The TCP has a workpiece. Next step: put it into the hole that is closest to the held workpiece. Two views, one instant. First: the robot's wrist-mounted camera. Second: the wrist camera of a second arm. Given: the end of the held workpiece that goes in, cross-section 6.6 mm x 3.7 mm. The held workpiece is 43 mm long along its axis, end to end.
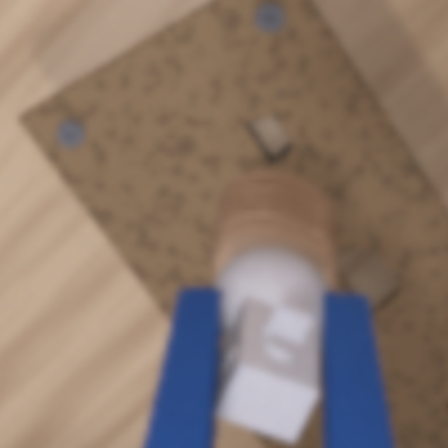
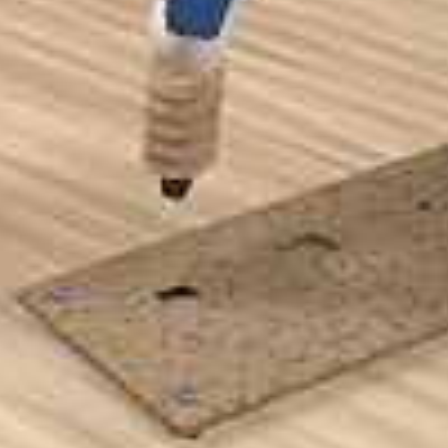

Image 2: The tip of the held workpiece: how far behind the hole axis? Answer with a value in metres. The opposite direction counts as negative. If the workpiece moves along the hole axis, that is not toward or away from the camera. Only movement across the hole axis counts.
0.001
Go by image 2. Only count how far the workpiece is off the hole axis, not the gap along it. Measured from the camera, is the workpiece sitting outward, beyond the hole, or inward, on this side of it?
Outward
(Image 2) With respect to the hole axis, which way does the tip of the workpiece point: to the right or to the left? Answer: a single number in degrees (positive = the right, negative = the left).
0
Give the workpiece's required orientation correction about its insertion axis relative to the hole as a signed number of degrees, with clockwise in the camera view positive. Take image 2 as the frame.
37°
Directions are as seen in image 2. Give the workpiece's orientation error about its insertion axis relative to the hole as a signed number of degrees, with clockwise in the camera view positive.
-37°
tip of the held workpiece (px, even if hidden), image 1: (278, 191)
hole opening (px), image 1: (271, 137)
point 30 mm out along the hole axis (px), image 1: (266, 247)
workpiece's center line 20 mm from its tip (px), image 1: (273, 275)
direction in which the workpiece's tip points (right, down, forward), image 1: [0.10, -0.39, 0.91]
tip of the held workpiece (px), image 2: (176, 189)
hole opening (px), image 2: (175, 294)
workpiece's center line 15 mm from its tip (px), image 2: (183, 98)
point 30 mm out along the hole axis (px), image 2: (189, 120)
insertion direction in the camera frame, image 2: [0.04, 0.77, 0.63]
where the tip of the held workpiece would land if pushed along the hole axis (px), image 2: (168, 290)
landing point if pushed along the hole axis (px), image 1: (280, 130)
